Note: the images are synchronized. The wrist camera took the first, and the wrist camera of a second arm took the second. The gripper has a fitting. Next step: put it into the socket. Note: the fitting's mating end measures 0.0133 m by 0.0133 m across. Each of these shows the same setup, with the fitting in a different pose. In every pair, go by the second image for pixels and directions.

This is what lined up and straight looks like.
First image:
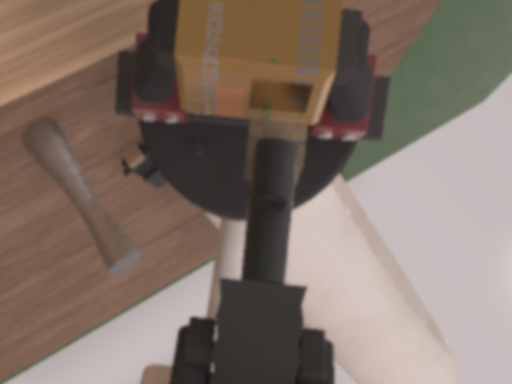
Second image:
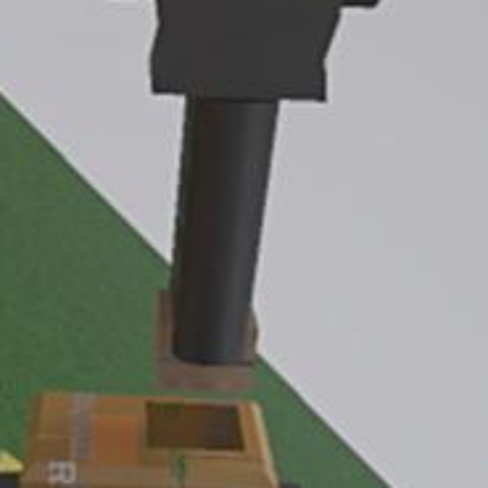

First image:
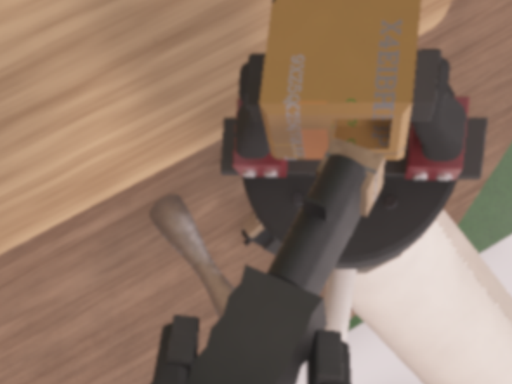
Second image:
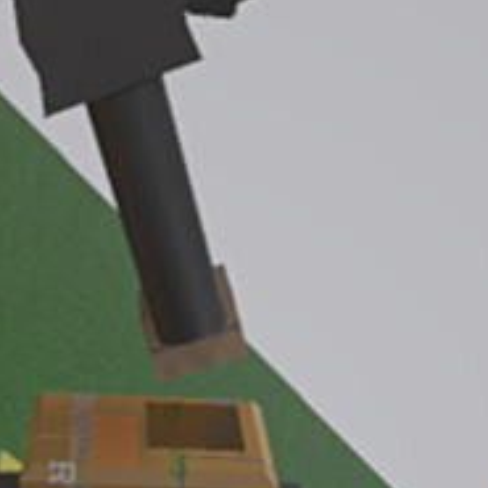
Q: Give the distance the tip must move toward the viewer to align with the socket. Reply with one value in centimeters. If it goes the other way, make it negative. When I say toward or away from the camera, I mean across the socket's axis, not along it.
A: 0.47
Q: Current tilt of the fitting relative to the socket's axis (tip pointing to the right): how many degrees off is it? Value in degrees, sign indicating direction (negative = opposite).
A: 21
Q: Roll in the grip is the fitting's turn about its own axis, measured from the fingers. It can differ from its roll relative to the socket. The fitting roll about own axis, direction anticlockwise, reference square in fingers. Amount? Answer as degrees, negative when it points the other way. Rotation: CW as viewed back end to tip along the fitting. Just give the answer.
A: 14
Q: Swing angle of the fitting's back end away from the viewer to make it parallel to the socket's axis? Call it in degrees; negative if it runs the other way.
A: -1
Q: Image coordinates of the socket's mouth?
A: (193, 425)
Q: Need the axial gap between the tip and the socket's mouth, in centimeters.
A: 0.98

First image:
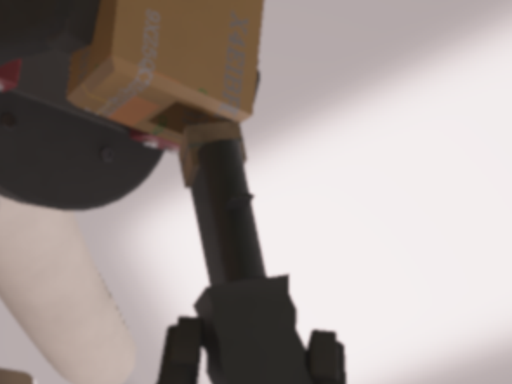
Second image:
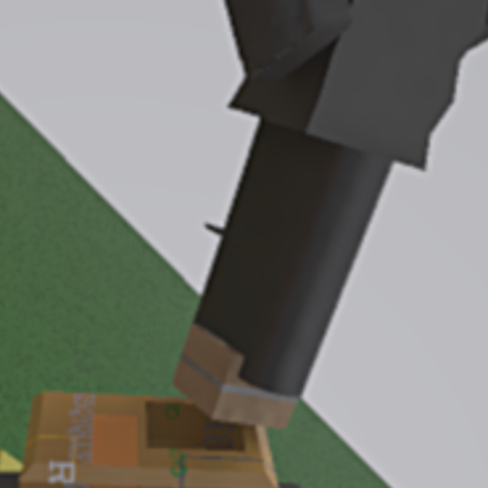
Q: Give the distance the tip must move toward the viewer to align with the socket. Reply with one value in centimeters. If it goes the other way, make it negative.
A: 0.24
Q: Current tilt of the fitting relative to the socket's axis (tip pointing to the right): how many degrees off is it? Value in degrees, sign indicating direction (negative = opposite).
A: -12
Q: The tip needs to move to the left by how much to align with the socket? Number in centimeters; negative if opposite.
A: 0.47
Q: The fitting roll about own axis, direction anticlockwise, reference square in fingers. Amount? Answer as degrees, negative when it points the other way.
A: -11
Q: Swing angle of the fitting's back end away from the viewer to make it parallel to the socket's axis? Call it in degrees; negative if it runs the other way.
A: -12
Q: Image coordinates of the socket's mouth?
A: (193, 425)
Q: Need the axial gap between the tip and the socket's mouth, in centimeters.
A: 0.24

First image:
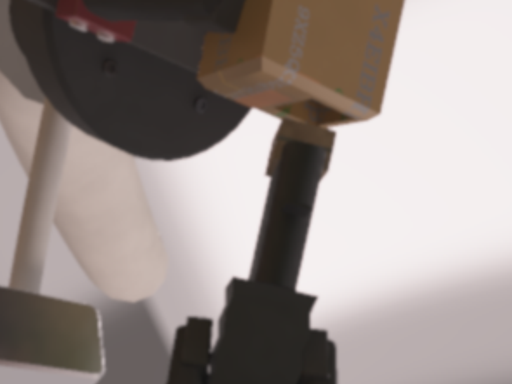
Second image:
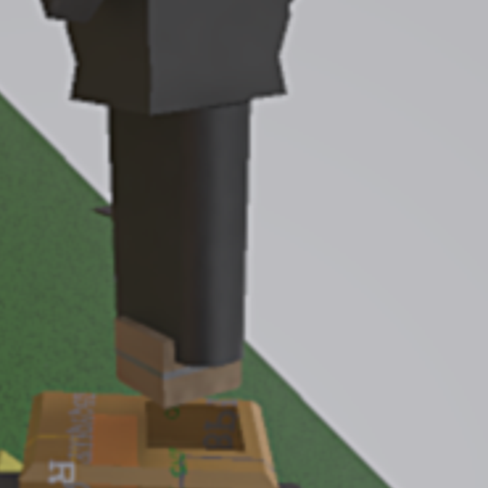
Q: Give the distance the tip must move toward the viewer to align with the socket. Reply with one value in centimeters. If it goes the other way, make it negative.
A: 0.11
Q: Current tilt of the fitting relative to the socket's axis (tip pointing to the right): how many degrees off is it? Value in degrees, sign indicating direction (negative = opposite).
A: 6
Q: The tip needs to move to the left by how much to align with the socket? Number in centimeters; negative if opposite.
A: -0.30
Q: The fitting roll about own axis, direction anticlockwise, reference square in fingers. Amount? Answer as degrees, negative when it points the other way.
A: -5
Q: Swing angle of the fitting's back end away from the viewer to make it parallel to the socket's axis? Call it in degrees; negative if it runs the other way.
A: -4
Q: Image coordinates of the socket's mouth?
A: (193, 425)
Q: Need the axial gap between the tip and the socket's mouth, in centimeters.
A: 0.60

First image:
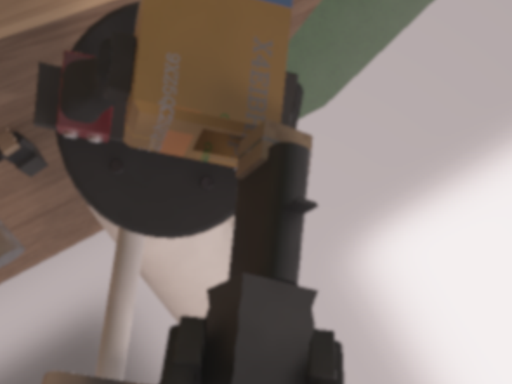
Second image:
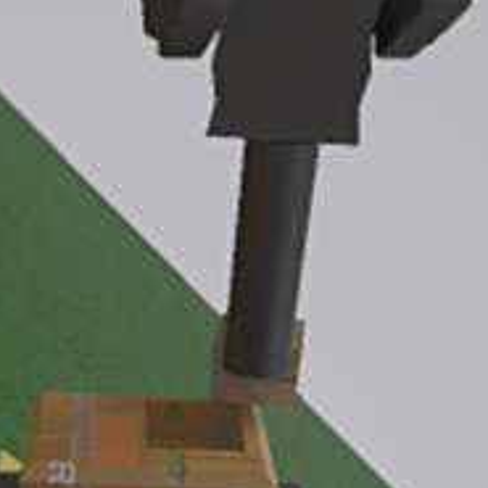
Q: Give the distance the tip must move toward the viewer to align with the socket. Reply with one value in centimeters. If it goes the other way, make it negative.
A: 1.32
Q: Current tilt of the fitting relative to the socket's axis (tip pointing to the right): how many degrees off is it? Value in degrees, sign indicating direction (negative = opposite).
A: 1
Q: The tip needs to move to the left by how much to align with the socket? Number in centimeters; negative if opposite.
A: 0.85
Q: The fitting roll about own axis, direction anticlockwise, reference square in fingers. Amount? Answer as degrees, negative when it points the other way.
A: -25
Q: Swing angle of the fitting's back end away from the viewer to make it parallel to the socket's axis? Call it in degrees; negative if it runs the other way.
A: -3
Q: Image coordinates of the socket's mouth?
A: (193, 425)
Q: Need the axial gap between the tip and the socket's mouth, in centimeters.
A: 0.07
